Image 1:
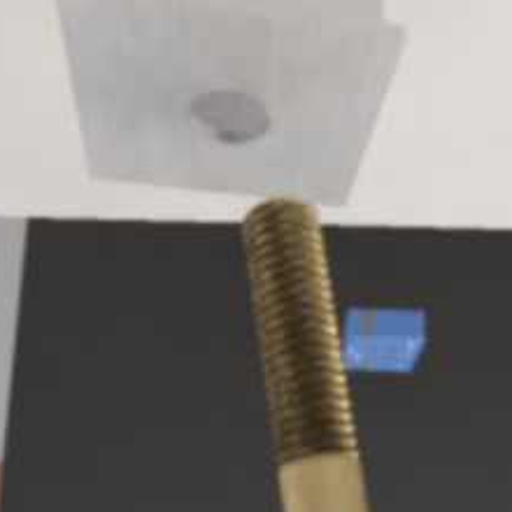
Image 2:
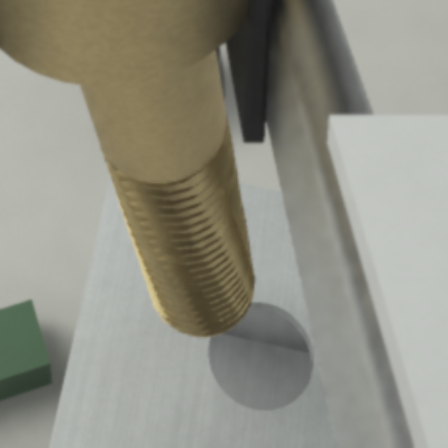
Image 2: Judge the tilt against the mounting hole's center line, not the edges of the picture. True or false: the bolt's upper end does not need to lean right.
false
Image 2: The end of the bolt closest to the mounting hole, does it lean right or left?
It leans right.
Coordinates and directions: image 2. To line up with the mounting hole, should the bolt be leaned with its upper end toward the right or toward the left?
Its upper end should be leaned toward the right.
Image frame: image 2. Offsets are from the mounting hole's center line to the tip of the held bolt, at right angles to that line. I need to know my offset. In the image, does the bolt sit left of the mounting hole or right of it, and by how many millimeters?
Left of it, 11.1 mm
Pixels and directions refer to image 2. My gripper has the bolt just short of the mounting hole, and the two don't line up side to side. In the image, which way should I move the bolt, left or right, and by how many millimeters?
Right, 11.1 mm
